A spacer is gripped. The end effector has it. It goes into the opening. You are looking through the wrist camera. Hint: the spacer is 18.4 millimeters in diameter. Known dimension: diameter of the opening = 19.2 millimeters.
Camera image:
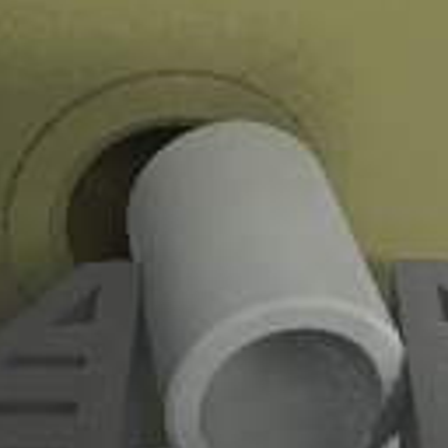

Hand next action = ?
Tilt the spacer's back end 3° toward the camera, pivoting on its leading end. Shift the spacer 5.3 mm left and 0.8 mm away from the camera. Then push it straight in.
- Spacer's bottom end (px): (228, 211)
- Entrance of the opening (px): (172, 229)
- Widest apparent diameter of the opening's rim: 213 px
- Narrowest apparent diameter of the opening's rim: 184 px
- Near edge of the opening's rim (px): (149, 136)
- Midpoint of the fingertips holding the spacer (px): (267, 302)
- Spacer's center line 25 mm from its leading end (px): (288, 397)
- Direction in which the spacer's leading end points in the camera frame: [-0.18, -0.36, 0.92]
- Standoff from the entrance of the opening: 0.8 mm
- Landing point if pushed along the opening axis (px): (227, 207)
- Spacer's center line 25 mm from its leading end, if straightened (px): (276, 383)
